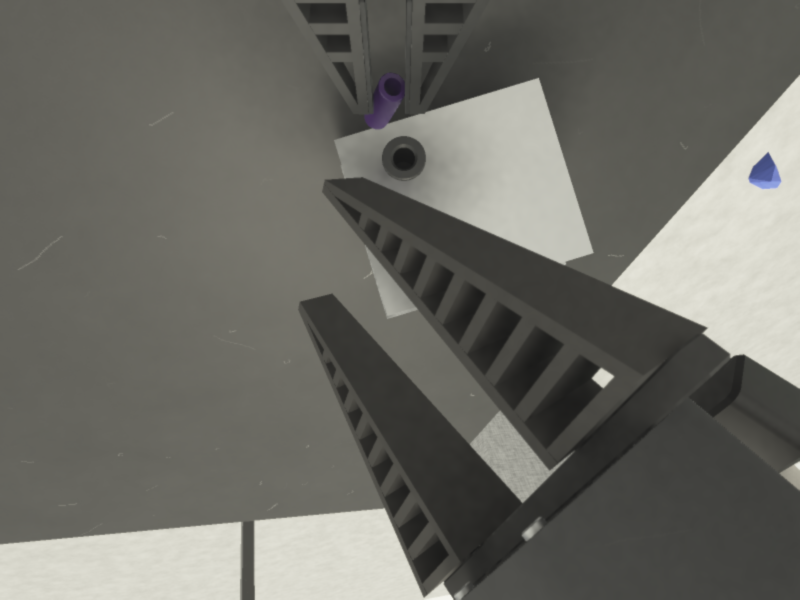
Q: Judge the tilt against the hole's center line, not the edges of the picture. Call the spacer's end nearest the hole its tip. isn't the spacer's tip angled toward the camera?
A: no

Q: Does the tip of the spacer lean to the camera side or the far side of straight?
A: It leans to the far side, by 2°.

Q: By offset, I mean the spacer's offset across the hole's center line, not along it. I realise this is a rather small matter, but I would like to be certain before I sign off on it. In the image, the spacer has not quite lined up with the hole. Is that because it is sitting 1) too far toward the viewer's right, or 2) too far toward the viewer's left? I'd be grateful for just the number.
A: 2

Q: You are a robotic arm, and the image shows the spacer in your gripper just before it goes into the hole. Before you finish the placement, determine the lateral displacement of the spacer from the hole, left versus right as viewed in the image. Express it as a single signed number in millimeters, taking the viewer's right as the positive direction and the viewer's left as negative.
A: -9.3 mm

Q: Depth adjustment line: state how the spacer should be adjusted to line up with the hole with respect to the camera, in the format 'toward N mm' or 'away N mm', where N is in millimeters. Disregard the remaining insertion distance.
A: toward 3.4 mm

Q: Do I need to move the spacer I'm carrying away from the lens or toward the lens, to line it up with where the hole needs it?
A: I need to move it toward the lens.

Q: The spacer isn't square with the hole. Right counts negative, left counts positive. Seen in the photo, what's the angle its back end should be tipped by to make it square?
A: 15°

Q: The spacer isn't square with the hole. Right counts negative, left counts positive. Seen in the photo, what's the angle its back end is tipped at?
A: -15°
